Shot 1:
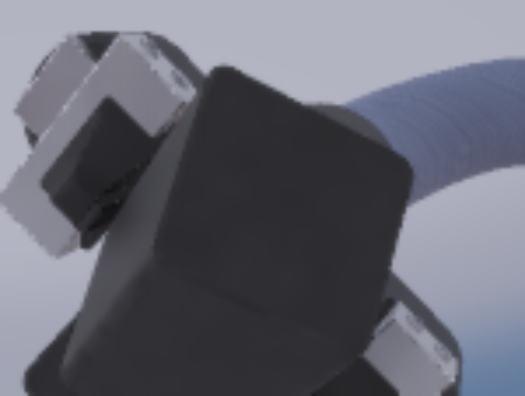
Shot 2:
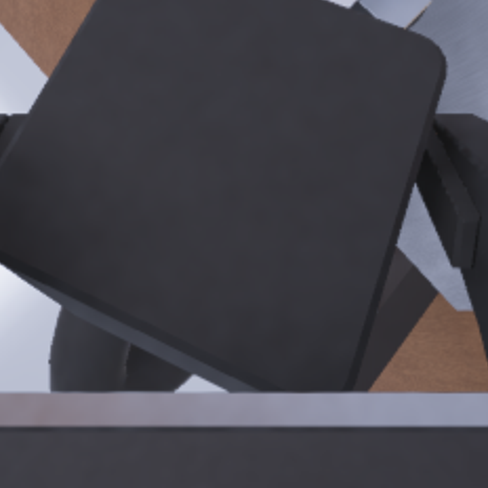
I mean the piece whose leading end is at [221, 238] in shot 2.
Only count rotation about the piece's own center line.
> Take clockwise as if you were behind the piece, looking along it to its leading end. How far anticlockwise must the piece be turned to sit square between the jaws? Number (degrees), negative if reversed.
24
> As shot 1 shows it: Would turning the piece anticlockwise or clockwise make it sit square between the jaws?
Clockwise
